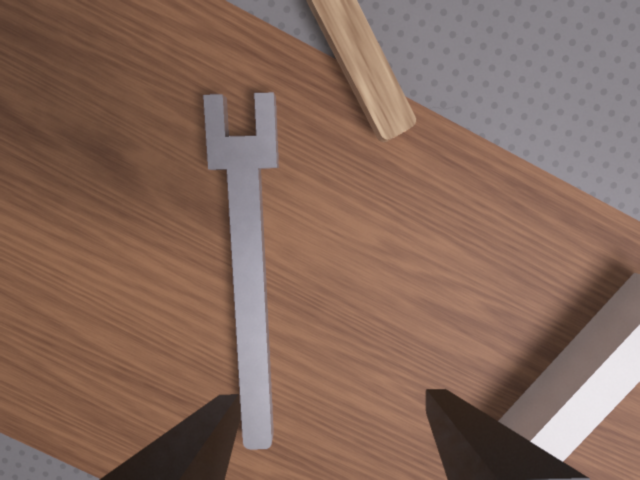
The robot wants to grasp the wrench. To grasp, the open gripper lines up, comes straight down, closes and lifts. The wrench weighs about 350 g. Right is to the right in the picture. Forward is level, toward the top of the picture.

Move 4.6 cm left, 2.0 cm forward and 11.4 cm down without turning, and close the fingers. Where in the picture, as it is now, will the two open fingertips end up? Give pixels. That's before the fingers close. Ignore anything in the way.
(197, 267) and (297, 264)

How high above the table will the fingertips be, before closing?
1.8 cm

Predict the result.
The fingers miss it, and close on air.
